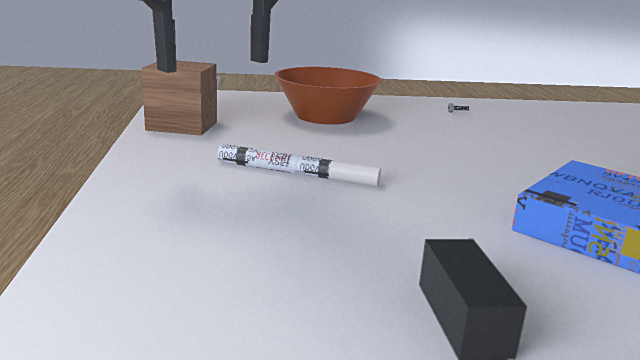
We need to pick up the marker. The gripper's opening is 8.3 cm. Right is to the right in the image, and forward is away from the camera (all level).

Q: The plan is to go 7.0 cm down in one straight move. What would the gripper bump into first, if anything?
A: Nothing
